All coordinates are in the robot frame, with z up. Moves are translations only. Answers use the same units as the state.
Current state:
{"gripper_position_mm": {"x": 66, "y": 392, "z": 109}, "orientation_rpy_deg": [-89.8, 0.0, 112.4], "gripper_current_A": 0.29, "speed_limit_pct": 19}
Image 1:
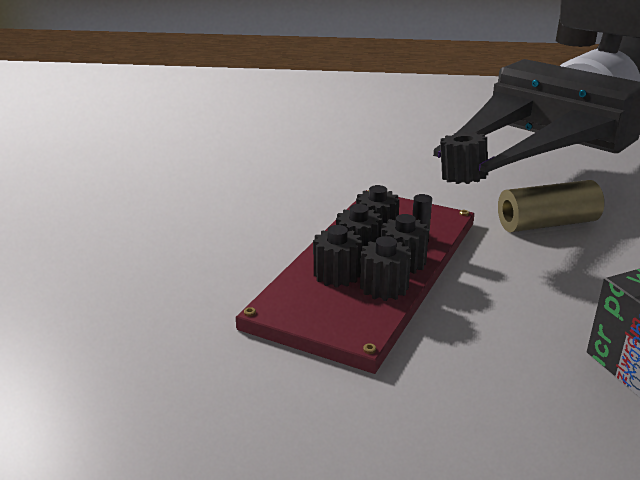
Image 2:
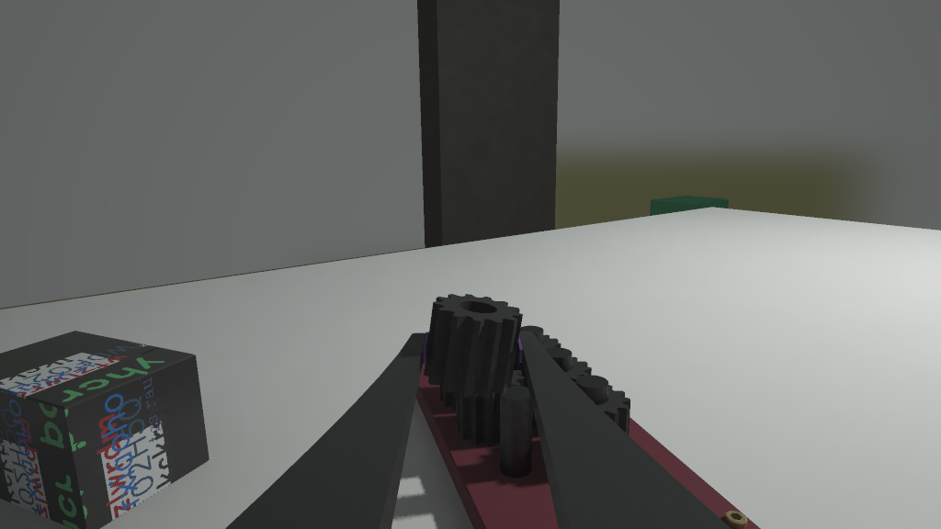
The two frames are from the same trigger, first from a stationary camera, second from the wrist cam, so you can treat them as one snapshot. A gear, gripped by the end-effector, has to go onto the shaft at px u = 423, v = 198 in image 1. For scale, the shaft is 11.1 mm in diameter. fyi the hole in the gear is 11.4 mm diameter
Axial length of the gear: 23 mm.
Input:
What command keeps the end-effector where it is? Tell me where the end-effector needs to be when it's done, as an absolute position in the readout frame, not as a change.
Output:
{"x": 66, "y": 392, "z": 109}
